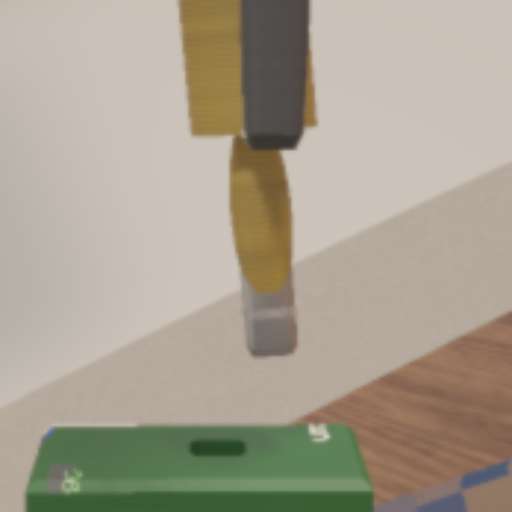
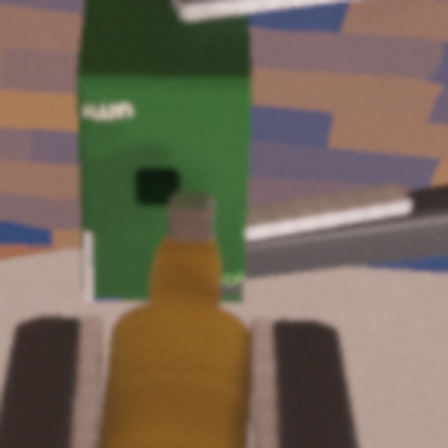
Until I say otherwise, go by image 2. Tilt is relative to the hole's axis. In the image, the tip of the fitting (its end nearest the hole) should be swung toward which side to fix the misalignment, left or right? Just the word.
left
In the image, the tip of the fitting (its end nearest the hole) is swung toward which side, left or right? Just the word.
right
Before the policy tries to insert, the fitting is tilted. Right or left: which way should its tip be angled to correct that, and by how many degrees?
Left, 3 degrees
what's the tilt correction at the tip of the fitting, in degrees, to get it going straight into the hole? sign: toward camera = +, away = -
-5°
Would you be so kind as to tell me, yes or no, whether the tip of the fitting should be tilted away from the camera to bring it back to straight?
Yes
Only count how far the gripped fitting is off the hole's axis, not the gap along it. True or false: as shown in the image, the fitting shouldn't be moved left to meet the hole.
False
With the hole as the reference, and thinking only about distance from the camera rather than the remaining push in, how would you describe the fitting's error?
Closer to the camera than the target
